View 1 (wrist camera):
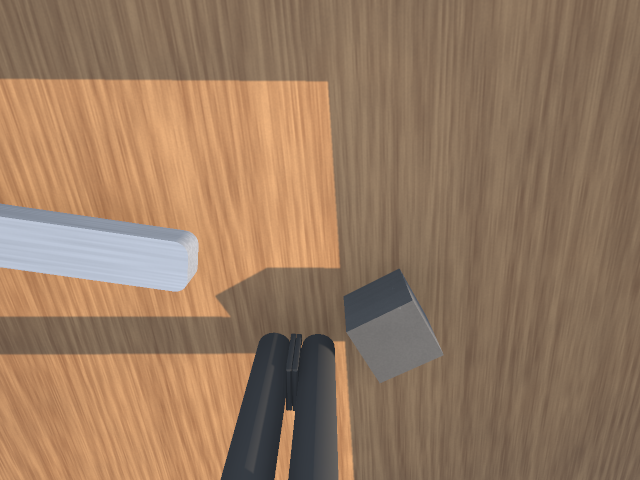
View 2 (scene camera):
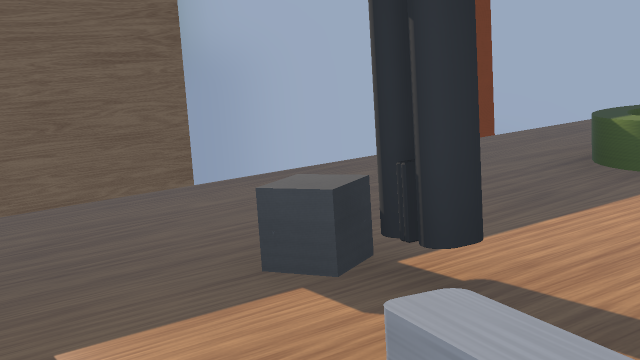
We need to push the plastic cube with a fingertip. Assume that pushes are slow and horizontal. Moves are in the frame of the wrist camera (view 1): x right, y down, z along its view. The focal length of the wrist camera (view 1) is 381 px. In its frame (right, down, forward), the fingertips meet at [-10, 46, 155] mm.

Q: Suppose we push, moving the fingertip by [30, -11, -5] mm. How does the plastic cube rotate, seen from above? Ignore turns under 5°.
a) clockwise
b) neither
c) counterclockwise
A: b

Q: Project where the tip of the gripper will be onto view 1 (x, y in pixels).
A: [372, 327]
